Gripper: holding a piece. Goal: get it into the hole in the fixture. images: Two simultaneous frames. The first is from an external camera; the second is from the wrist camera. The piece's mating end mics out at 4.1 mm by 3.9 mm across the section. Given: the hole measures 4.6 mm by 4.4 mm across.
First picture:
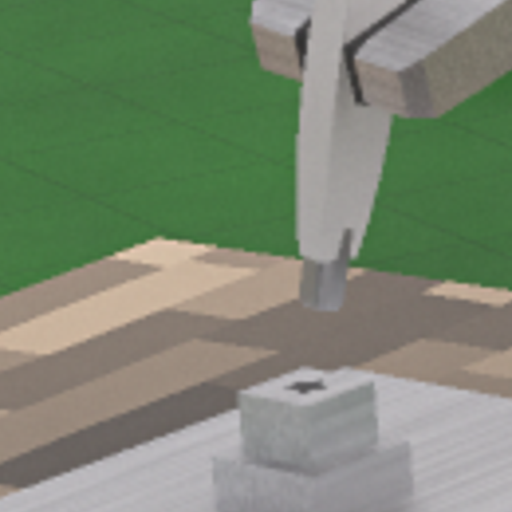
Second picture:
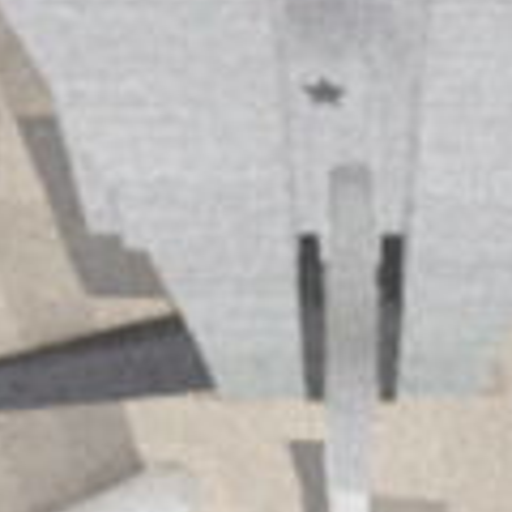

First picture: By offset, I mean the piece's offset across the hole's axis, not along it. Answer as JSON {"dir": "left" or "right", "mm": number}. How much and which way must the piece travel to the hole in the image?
{"dir": "left", "mm": 1.8}
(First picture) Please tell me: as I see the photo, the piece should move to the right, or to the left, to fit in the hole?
To the left
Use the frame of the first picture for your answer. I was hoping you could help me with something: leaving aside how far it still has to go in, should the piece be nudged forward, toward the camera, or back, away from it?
back
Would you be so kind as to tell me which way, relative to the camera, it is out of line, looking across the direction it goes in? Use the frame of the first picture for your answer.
Toward the camera
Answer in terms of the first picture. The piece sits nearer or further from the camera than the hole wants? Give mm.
Nearer, 2.9 mm.
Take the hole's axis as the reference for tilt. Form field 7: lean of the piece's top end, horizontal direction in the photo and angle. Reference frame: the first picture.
Right, 11°
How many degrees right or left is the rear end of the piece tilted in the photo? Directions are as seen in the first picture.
11° right.
